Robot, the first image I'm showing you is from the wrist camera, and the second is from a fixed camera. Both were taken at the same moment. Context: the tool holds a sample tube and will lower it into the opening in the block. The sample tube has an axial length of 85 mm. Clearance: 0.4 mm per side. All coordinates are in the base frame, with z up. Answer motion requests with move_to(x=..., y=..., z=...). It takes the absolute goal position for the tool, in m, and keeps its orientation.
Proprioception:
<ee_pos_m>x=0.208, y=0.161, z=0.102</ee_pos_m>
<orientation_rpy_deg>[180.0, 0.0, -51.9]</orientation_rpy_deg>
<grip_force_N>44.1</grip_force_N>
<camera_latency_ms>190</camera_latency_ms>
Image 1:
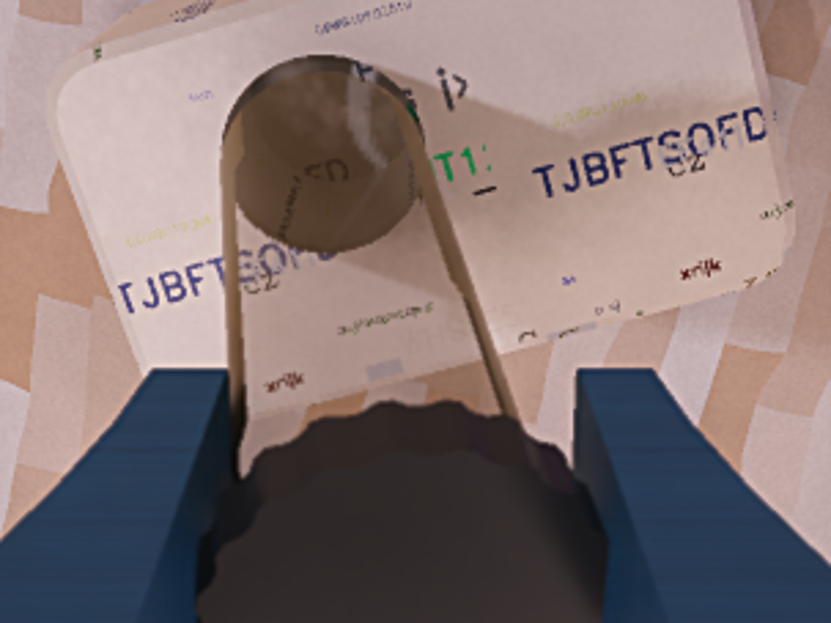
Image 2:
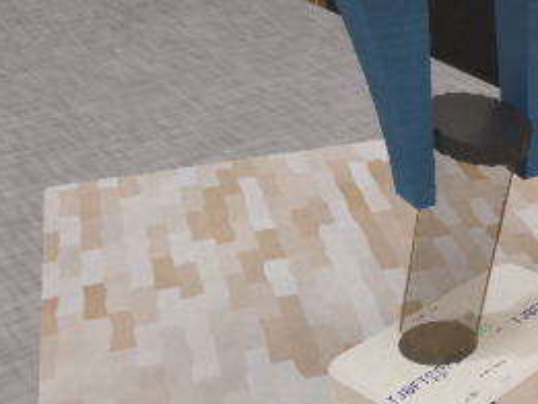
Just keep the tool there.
move_to(x=0.208, y=0.161, z=0.102)
